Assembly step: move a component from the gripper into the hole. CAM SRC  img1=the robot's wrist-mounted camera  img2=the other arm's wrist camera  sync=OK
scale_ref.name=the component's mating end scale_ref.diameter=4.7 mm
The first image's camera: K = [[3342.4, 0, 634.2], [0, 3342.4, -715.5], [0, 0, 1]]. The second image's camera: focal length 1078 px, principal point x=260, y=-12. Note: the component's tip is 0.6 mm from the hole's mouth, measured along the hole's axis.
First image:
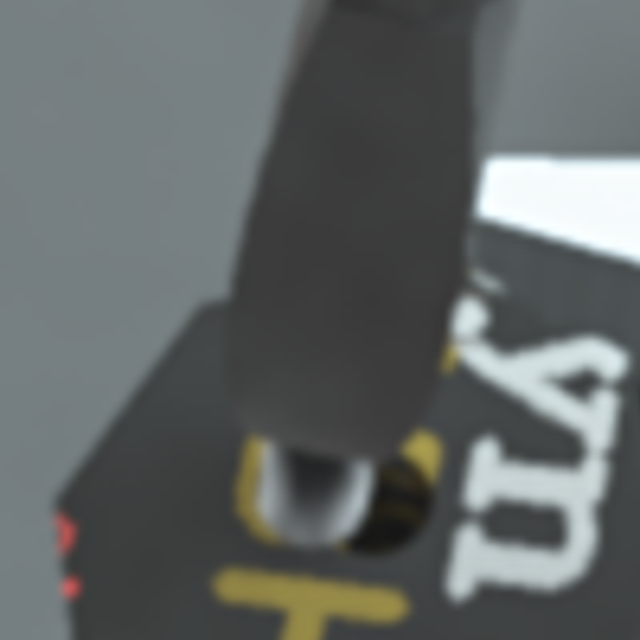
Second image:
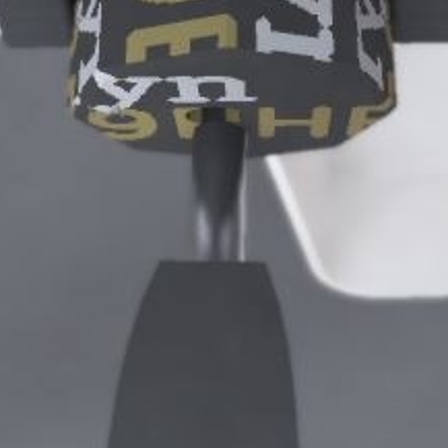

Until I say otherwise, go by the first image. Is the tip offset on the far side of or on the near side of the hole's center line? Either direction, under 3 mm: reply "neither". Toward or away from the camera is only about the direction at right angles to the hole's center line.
neither
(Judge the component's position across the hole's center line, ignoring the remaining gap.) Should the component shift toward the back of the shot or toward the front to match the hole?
Toward the front
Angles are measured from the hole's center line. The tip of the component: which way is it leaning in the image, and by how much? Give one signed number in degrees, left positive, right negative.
10°
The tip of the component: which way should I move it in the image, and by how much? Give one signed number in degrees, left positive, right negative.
-10°
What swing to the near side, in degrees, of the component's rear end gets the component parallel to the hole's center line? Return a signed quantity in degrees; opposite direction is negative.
-3
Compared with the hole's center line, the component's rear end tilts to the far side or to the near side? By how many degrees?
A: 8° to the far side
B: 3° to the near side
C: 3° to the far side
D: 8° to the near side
B
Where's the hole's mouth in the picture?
x=378, y=502
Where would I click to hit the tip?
x=311, y=495
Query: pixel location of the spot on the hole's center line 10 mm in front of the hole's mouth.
x=356, y=392
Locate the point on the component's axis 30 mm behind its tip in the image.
x=381, y=136
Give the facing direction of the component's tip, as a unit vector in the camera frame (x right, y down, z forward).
[-0.15, 0.70, 0.70]
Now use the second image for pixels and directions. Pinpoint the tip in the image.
x=219, y=132
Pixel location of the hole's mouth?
x=214, y=116
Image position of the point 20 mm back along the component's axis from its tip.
x=209, y=366
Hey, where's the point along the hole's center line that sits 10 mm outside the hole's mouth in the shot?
x=212, y=234
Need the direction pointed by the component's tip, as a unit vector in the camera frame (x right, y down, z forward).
[0.02, -0.81, 0.59]
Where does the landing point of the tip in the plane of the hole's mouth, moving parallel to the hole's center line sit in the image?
x=219, y=126
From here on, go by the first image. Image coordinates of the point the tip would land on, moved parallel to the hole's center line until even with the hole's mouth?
x=312, y=501
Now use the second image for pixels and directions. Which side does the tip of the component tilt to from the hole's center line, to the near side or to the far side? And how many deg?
far side, 11°
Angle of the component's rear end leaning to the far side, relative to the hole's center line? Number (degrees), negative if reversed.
-11
